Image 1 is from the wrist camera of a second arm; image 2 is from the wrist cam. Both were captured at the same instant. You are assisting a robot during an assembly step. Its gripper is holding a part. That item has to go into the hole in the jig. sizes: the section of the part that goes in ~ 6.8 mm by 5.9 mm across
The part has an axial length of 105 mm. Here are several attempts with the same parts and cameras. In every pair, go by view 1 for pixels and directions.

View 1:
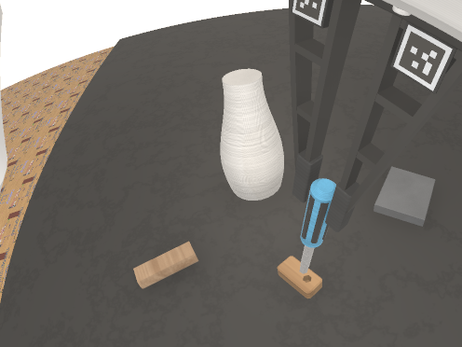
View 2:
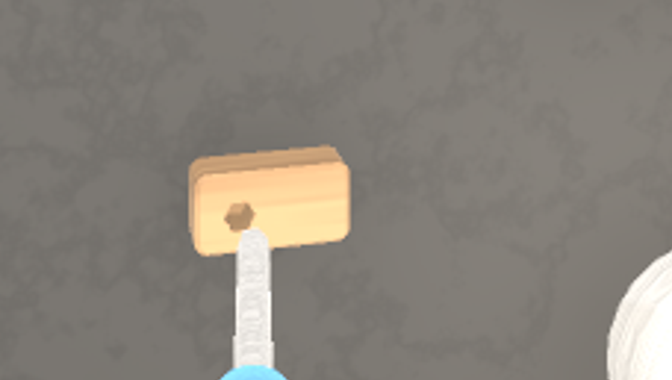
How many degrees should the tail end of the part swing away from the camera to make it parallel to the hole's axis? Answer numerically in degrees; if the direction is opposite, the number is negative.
9
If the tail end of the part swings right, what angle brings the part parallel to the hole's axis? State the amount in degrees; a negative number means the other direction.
-8
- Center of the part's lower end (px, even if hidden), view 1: (303, 270)

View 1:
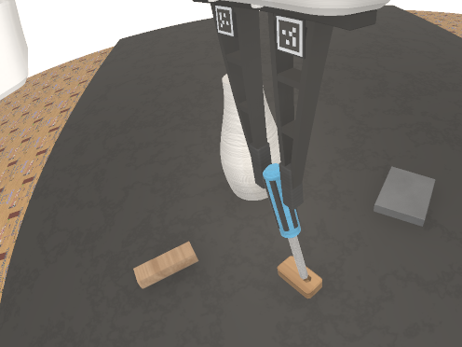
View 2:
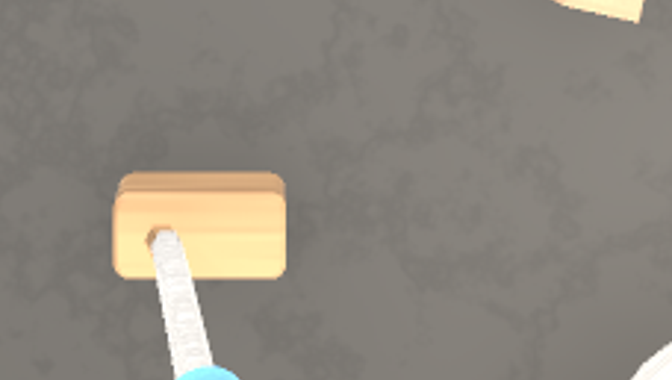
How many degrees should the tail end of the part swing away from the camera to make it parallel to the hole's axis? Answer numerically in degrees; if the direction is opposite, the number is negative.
-9
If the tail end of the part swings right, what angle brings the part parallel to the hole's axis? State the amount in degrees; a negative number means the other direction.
8
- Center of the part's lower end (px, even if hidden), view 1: (304, 276)

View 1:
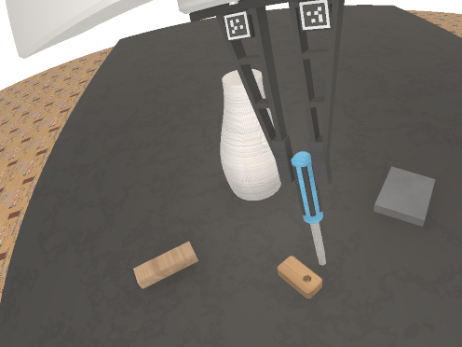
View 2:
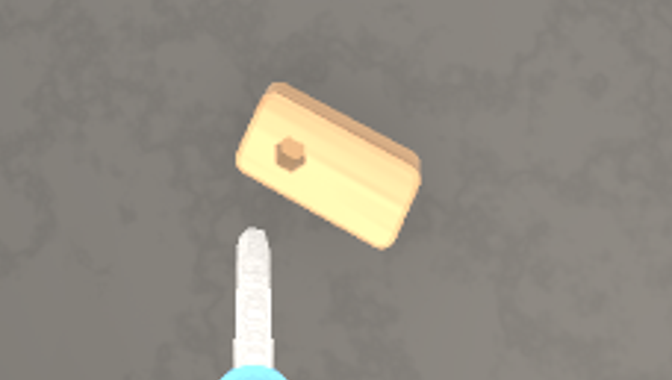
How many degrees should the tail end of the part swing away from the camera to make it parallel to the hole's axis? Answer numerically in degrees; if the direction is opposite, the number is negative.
-9
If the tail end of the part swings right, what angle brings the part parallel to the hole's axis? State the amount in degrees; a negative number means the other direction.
8
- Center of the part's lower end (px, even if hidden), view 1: (322, 262)

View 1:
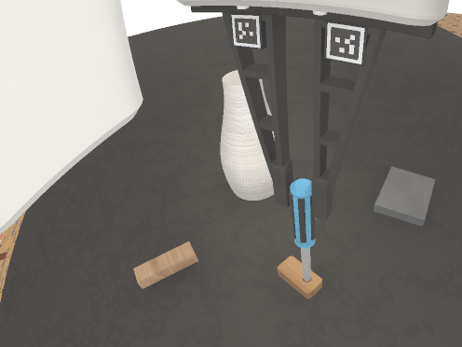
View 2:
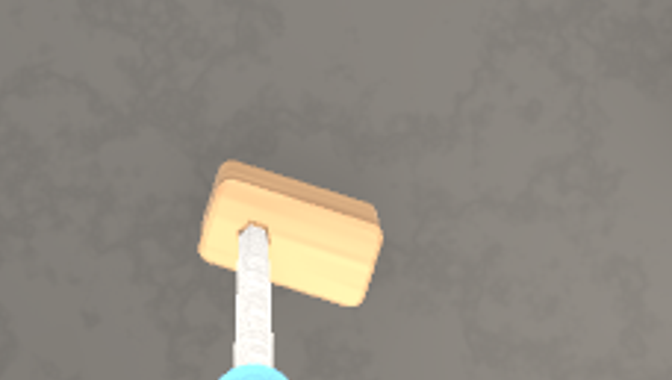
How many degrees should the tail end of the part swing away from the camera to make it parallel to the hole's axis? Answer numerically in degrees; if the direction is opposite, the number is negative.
0
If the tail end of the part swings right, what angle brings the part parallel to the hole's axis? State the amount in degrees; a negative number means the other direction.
0
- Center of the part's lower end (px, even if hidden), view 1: (307, 278)

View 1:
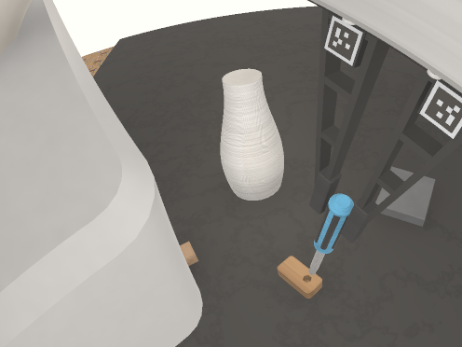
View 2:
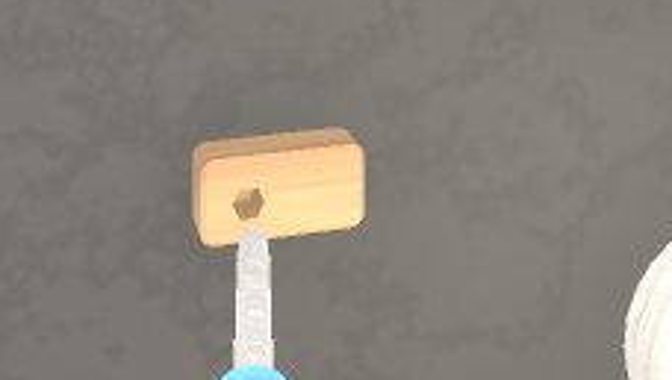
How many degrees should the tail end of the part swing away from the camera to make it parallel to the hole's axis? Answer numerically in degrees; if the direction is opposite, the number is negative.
11
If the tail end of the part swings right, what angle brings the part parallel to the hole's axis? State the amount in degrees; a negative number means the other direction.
-10
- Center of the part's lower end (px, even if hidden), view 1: (312, 271)

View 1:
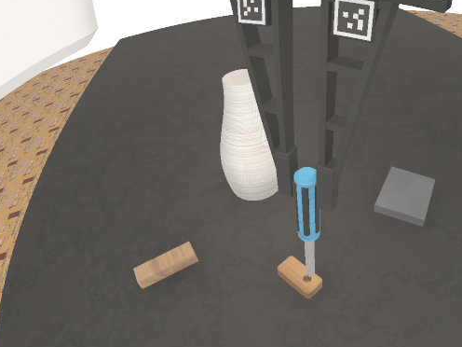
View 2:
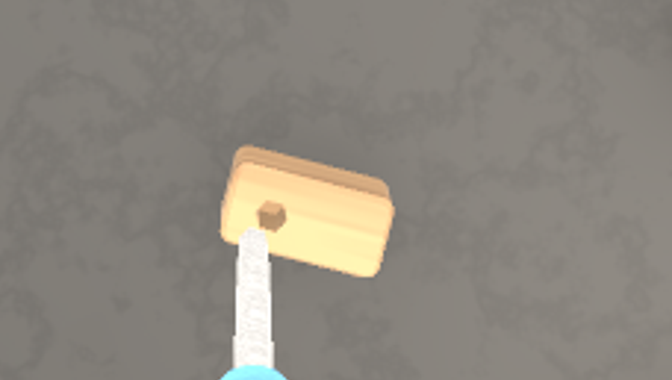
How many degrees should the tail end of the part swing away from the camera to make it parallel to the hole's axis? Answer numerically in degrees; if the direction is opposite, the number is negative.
0
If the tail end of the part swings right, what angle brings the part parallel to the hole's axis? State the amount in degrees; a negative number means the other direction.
0
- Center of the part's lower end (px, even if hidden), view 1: (310, 273)
